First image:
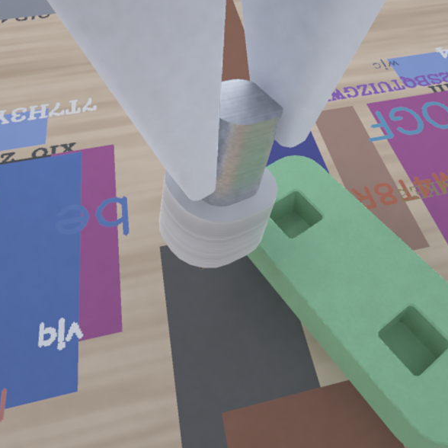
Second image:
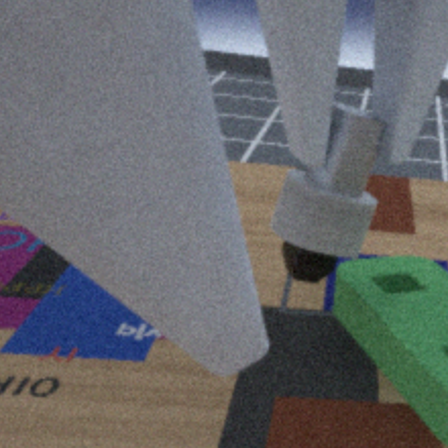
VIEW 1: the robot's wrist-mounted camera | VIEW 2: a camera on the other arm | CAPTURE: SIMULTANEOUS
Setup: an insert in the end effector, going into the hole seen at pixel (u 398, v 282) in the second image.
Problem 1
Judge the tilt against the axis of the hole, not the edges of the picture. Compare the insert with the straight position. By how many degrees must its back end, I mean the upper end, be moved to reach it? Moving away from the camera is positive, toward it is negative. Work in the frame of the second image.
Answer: -7°

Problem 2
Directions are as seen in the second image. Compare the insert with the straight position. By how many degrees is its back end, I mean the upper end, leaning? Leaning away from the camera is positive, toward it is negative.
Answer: +7°

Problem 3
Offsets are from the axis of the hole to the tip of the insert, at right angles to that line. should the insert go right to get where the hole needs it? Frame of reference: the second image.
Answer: yes

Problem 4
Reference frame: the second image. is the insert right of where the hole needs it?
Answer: no

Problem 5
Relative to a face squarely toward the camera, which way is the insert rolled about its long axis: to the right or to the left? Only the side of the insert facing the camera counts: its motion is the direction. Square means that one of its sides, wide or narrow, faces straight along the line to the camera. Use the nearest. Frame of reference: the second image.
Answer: right

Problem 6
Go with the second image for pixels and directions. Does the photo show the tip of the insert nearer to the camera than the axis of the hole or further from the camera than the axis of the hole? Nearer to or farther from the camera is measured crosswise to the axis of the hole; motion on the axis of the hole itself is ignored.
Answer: nearer

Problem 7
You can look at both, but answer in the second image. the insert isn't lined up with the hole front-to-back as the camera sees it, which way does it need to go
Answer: back, away from the camera
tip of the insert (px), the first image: (205, 255)
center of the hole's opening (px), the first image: (293, 212)
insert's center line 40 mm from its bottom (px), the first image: (237, 118)
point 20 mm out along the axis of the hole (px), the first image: (300, 163)
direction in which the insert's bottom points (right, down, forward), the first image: [-0.22, 0.74, 0.64]
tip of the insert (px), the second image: (301, 277)
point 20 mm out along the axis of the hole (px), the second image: (406, 211)
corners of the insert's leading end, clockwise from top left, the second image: (285, 270), (308, 274), (317, 284), (294, 280)
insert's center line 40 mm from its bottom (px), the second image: (353, 127)
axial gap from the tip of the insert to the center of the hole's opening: 3.4 mm
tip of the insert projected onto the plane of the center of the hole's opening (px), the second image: (300, 289)
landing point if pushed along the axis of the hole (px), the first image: (206, 262)
